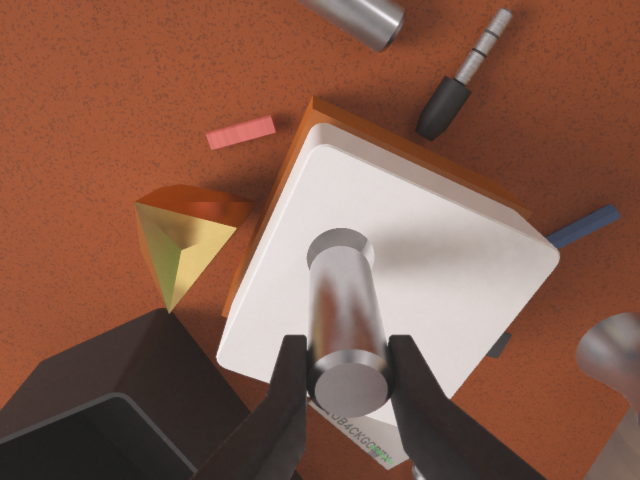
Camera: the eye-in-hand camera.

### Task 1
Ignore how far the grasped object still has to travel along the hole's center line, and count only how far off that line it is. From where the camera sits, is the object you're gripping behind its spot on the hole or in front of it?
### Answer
In front

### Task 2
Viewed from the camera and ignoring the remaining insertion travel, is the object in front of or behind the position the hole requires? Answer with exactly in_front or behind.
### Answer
in_front
